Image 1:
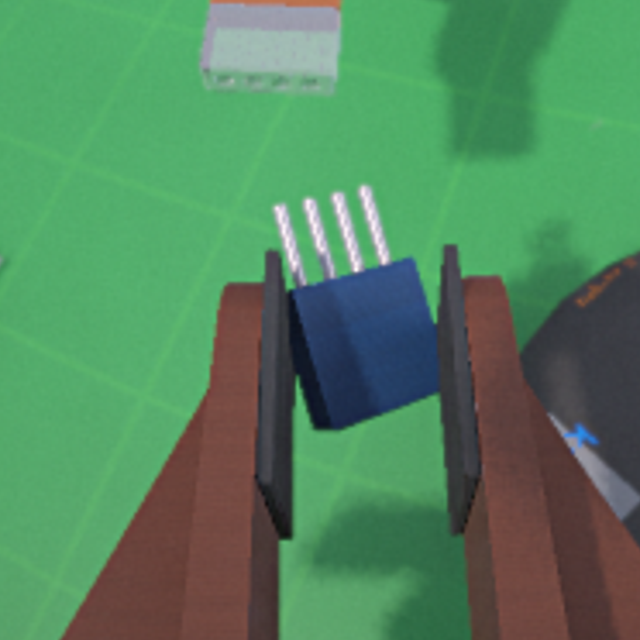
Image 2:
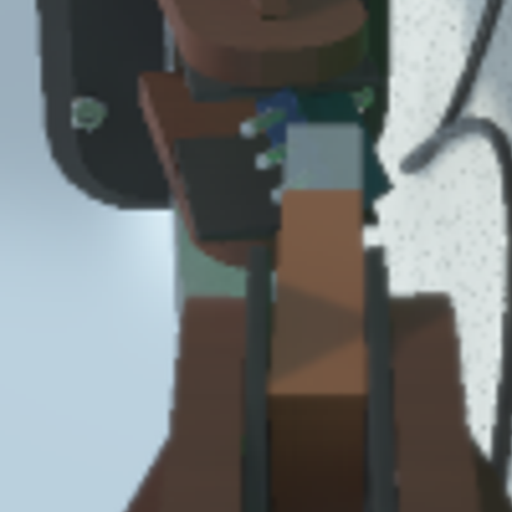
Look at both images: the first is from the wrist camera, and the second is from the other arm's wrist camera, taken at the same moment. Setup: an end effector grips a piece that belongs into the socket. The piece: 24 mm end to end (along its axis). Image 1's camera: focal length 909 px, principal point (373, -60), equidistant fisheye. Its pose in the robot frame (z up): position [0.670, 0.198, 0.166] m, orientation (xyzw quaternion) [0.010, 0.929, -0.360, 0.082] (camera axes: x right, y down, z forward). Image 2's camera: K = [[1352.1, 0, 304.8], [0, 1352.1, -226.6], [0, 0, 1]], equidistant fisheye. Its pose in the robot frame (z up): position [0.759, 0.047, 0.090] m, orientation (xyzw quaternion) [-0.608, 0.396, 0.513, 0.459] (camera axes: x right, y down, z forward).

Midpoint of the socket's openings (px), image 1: (267, 82)
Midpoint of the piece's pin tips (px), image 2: (269, 179)
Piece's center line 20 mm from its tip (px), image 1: (375, 378)
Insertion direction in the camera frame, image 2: [-0.02, 0.26, -0.97]
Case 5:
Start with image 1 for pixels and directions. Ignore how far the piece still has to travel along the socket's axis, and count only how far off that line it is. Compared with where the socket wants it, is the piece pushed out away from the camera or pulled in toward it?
Pulled in
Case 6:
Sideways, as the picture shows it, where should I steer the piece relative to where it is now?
Further left
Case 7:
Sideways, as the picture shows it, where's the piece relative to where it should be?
Too far right
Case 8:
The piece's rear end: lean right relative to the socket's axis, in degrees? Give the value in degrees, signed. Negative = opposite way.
20
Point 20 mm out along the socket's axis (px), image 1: (250, 237)
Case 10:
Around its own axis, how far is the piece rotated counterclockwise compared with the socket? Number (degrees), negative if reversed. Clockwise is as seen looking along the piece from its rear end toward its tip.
-29
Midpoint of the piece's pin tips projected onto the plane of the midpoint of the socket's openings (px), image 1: (332, 61)
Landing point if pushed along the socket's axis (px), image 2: (260, 286)
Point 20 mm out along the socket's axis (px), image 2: (326, 91)
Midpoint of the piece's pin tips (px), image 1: (322, 197)
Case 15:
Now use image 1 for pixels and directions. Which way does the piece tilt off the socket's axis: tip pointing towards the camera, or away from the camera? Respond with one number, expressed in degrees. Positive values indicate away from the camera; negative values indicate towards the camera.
-18
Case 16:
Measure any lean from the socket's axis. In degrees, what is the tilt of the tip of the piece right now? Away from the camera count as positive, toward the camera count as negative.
-18°
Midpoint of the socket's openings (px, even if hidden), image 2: (324, 209)
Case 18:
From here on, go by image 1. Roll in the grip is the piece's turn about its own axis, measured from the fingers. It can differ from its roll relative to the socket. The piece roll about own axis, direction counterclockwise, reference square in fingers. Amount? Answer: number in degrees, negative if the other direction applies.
-32
